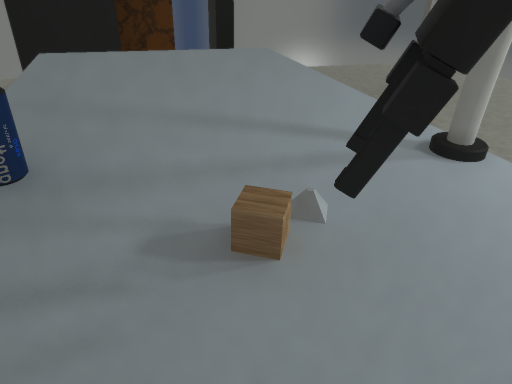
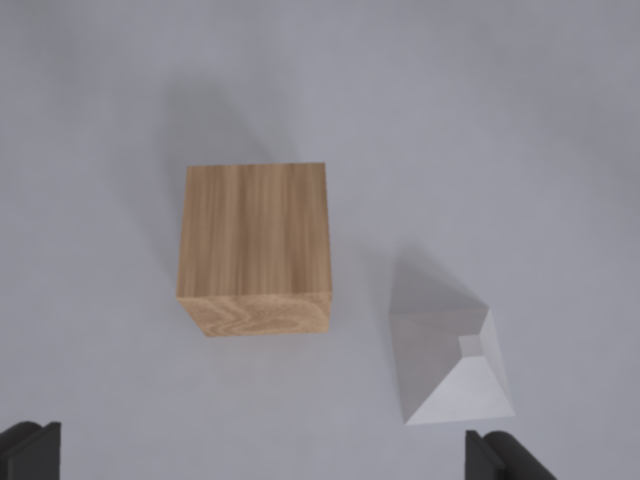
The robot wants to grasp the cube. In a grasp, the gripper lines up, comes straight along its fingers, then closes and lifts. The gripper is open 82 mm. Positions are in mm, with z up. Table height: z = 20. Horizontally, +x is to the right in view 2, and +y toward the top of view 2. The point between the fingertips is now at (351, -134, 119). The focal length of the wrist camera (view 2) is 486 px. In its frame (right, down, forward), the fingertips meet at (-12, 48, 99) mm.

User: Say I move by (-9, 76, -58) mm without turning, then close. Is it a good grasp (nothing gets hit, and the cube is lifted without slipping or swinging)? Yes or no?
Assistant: Yes

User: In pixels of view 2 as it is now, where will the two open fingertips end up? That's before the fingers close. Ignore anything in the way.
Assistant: (154, 250) and (371, 255)

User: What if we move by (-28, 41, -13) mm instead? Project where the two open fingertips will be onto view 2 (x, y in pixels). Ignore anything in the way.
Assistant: (13, 301) and (325, 308)
